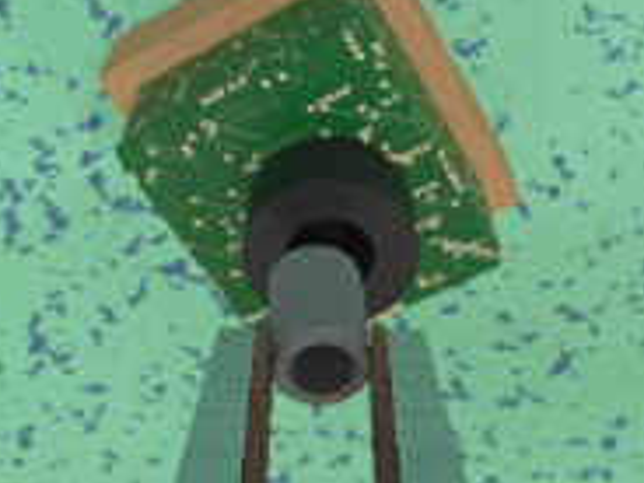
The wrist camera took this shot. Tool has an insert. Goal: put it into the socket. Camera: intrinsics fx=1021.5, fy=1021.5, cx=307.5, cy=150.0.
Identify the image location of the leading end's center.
(314, 283)
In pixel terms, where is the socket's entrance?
(330, 256)
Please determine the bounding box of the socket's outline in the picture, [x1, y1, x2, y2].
[285, 218, 375, 293]
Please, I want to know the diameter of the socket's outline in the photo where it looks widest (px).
91 px
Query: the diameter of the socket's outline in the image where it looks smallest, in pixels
75 px
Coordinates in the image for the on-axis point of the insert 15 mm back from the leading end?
(320, 352)
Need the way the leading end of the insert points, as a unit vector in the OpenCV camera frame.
[-0.05, -0.49, 0.87]
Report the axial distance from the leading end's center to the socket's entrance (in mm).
10.1 mm
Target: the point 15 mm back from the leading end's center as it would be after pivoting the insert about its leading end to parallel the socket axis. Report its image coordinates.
(313, 350)
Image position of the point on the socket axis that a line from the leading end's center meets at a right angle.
(331, 295)
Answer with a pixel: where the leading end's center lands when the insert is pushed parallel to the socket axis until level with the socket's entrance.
(315, 244)
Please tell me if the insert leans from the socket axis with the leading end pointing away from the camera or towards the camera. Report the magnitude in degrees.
Towards, 1°
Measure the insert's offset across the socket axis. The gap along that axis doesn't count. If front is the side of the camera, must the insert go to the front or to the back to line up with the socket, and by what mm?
To the back, 2.2 mm.
